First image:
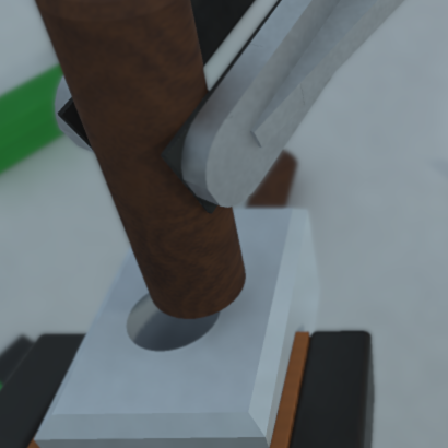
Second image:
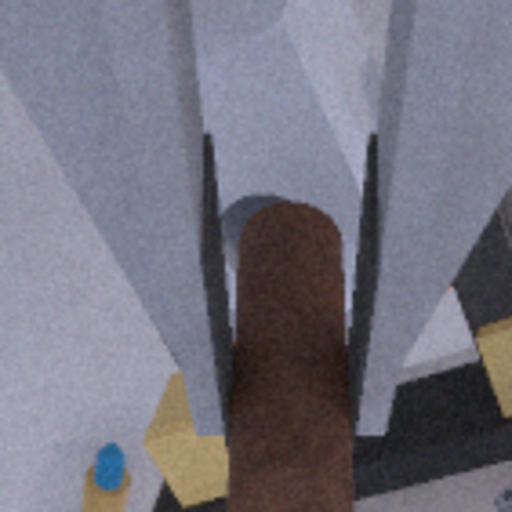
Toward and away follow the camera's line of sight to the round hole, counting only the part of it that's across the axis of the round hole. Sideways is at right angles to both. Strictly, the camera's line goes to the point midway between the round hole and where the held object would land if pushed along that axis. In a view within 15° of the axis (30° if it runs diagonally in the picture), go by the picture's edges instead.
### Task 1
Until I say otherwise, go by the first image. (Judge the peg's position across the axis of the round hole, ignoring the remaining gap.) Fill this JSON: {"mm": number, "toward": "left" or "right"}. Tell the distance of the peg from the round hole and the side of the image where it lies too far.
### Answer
{"mm": 4, "toward": "right"}
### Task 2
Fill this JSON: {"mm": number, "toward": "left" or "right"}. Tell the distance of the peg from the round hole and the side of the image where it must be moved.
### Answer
{"mm": 4, "toward": "left"}
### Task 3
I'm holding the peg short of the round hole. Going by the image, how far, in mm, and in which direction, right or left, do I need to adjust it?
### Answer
4 mm, left
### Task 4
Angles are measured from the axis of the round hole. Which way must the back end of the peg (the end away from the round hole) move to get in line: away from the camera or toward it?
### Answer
Away from the camera
